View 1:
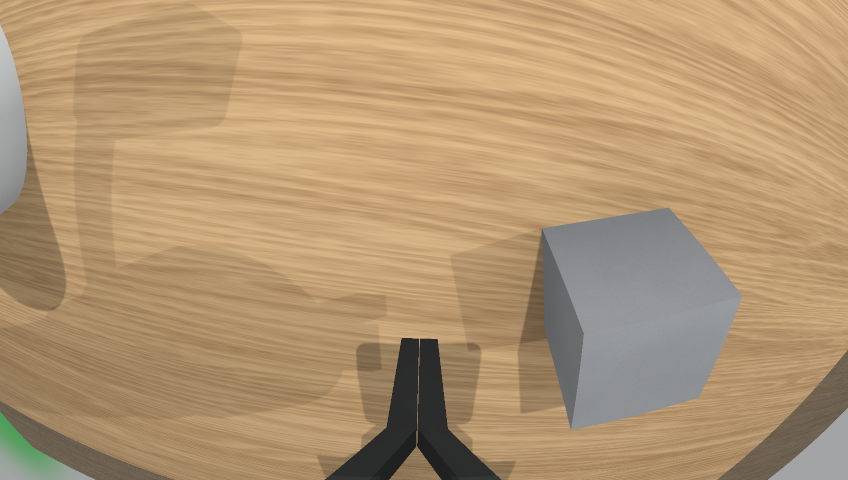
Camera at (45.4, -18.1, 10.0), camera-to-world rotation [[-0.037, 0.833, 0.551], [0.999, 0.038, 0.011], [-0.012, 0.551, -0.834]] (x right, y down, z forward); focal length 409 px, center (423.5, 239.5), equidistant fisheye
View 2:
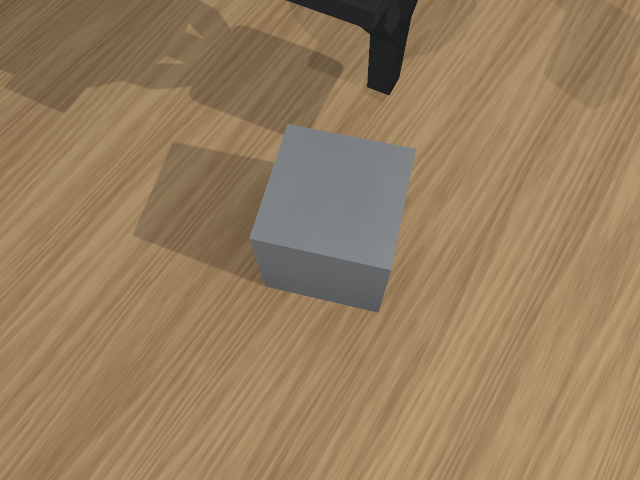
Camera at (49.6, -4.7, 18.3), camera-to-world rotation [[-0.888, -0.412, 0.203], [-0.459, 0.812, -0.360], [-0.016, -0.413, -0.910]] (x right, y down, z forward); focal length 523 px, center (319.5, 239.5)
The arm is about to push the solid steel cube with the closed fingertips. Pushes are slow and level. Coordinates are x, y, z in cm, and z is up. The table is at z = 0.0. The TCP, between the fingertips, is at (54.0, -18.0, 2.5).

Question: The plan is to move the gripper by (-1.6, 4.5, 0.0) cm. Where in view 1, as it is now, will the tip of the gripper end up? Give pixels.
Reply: (589, 309)

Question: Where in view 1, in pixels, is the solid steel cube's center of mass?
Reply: (627, 316)

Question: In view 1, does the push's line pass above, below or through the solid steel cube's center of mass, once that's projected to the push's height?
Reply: Above it

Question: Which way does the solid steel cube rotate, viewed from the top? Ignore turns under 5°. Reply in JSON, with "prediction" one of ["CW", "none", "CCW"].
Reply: {"prediction": "CW"}
